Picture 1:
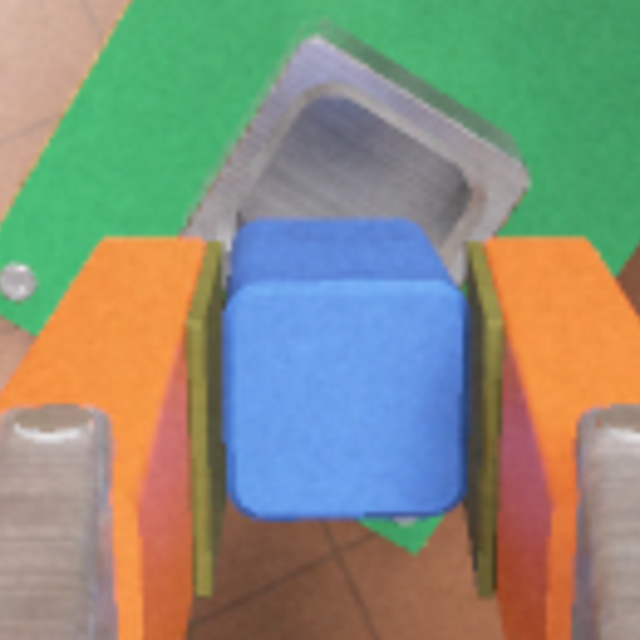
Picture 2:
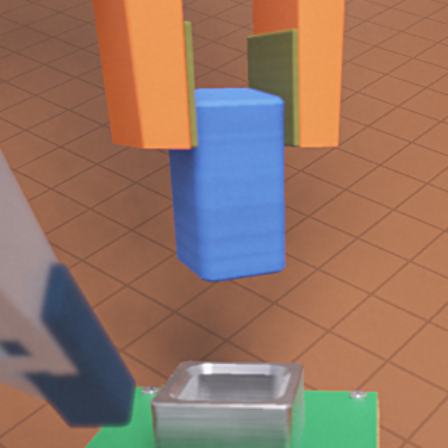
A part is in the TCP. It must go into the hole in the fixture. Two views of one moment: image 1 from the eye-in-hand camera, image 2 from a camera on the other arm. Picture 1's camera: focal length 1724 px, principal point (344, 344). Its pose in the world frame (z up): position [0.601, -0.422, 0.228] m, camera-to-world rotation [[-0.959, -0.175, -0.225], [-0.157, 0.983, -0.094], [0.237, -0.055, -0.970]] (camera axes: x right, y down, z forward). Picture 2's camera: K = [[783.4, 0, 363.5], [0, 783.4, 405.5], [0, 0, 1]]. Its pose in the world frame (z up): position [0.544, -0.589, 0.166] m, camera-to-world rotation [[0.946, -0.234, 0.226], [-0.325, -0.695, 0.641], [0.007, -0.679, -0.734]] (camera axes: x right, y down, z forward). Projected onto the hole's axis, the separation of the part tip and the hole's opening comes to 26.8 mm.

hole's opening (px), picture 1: (351, 216)
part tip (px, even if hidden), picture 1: (330, 315)
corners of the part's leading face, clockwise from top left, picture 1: (237, 226), (421, 224), (420, 401), (240, 404)
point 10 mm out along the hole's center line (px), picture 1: (351, 239)
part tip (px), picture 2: (230, 265)
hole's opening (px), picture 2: (232, 381)
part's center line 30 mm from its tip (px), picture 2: (224, 127)
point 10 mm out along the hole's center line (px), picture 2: (230, 340)
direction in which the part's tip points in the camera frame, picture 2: [-0.04, 0.88, 0.47]
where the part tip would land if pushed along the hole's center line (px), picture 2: (235, 376)
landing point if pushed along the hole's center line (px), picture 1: (331, 242)
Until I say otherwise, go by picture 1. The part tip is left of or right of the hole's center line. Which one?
left
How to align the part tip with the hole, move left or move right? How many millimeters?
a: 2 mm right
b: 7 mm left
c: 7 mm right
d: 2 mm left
a
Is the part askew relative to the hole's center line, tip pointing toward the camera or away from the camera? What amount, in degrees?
away, 6.9°
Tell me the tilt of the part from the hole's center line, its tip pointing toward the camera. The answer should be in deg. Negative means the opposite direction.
-6.9
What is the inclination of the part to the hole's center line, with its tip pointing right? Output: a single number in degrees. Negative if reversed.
-2.7
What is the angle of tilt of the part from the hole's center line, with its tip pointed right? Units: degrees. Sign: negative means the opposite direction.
-2.7
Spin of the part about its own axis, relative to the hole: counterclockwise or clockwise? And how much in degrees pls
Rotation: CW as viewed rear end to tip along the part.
counterclockwise, 32.3°
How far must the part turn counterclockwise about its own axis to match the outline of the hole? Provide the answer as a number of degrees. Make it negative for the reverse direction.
-32.3
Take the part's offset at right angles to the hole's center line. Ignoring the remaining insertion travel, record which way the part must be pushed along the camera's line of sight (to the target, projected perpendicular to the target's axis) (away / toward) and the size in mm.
Toward, 3 mm
